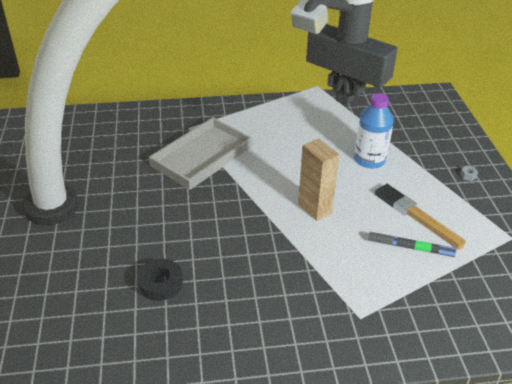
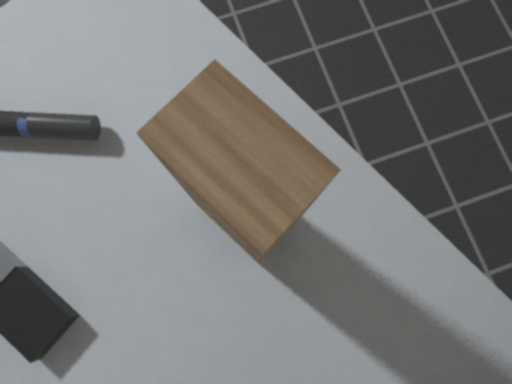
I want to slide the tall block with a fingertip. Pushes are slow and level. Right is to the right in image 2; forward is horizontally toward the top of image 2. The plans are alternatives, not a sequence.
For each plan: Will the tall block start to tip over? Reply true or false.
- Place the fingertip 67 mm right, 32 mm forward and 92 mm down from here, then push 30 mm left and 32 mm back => true
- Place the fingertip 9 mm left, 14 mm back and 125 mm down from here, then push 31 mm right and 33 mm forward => true
